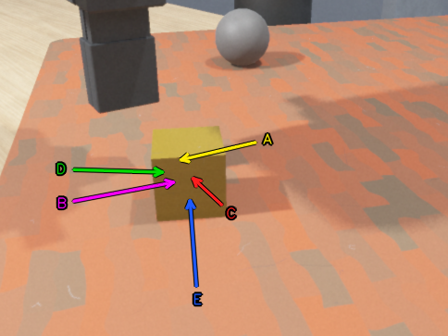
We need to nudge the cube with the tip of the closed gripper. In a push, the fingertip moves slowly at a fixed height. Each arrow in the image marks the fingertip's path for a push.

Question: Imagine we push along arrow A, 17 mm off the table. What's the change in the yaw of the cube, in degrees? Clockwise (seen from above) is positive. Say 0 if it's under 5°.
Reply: -48
